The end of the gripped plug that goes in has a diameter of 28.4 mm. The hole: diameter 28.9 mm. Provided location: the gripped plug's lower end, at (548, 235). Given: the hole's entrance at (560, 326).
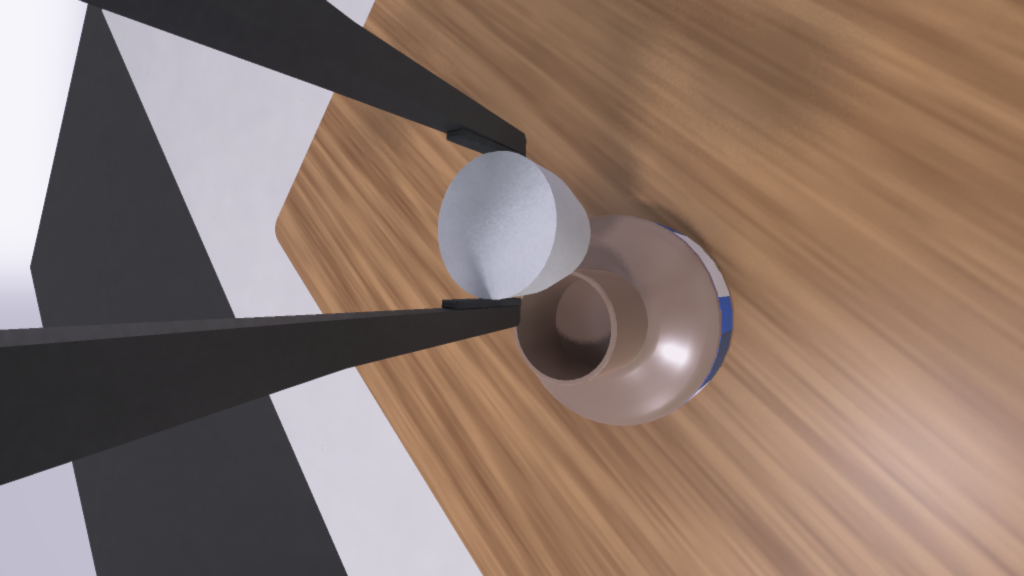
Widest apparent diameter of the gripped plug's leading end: 91 px
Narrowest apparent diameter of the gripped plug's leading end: 77 px
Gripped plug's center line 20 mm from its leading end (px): (500, 227)
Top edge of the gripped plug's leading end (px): (549, 190)
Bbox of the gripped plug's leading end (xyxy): [512, 190, 590, 280]
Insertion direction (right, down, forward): [0.57, 0.00, 0.82]
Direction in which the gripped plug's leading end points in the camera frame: [0.57, 0.00, 0.82]
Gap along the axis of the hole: 11.5 mm
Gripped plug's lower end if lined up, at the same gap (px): (538, 330)
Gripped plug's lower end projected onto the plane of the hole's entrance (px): (570, 239)
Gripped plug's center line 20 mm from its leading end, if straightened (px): (500, 227)
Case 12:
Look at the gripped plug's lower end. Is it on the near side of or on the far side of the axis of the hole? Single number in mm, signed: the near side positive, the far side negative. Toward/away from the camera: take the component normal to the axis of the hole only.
2.9
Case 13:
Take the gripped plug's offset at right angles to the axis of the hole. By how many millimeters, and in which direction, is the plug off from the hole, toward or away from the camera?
2.9 mm toward the camera
